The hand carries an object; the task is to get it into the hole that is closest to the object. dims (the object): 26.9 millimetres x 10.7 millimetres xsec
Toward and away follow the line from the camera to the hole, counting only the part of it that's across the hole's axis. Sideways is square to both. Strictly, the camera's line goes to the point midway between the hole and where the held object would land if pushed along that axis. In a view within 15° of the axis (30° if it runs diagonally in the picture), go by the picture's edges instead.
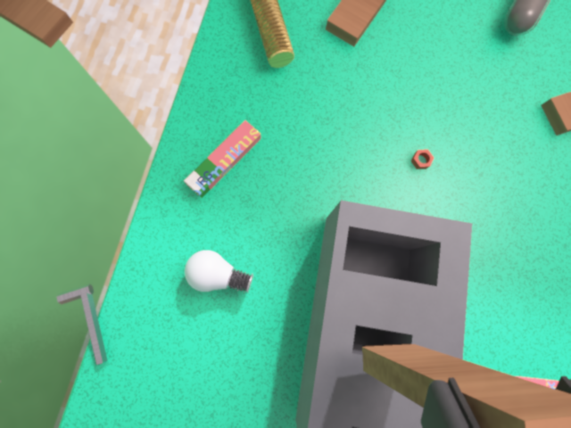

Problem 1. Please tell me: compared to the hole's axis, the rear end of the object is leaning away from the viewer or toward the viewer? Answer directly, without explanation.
Away
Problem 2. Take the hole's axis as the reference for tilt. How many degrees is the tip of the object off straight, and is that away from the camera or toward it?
7°, toward the camera
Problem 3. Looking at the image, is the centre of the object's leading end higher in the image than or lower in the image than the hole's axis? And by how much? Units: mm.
Lower, 4.0 mm
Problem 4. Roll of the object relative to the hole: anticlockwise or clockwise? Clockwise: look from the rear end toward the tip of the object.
Anticlockwise
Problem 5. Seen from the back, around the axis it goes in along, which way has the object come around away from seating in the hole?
Counterclockwise
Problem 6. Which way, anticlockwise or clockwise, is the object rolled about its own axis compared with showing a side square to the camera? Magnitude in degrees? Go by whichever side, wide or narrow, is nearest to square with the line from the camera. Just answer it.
Anticlockwise, 24°
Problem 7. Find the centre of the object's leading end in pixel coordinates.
(389, 357)
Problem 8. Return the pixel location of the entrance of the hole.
(382, 344)
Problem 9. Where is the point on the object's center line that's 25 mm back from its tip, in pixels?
(417, 369)
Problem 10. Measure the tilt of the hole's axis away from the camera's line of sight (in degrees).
18°
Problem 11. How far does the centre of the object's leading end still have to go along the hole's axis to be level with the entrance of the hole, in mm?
16.8 mm
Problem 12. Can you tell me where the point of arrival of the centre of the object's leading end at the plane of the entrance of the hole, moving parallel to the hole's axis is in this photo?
(379, 351)
